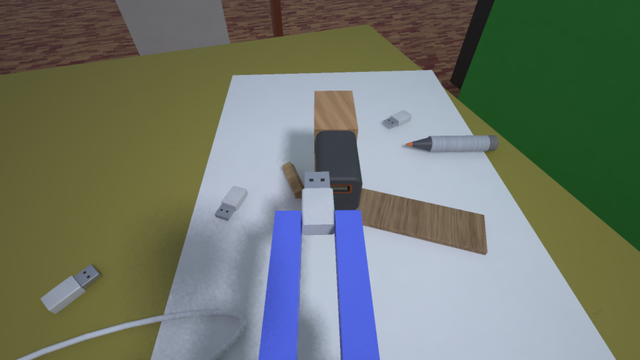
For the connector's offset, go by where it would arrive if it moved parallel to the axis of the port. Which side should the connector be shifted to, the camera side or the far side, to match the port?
The far side, 18.4 mm.
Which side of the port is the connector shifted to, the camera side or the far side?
The camera side, 18.4 mm.
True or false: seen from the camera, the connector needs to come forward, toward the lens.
False
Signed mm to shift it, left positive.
-11.0 mm
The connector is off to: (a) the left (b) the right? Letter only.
a
